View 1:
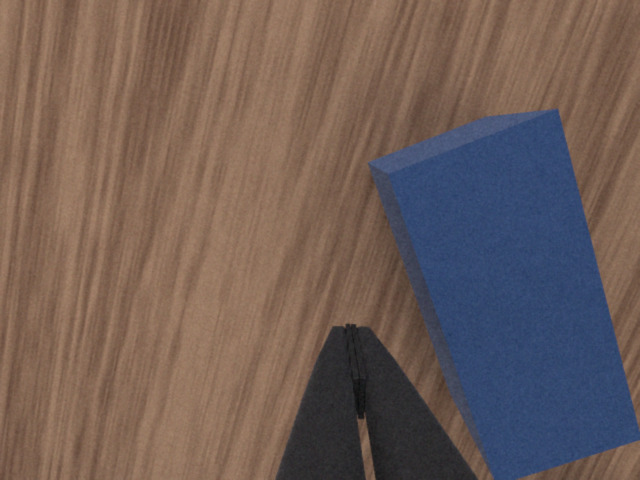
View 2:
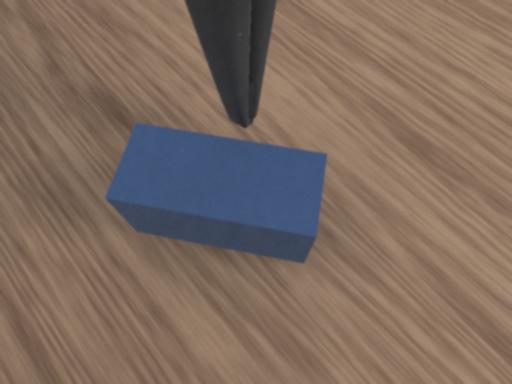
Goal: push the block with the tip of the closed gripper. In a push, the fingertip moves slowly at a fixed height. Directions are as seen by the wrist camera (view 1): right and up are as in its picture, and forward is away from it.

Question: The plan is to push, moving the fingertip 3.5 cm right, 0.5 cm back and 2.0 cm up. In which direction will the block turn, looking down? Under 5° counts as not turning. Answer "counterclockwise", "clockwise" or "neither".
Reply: clockwise

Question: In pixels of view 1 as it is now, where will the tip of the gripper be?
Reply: [480, 269]

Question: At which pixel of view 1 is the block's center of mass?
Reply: [490, 286]

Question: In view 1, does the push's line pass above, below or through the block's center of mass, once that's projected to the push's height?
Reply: Above it

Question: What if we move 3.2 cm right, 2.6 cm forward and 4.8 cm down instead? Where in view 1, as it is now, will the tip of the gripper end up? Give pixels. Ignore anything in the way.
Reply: [440, 463]

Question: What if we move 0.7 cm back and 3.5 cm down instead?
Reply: [351, 479]
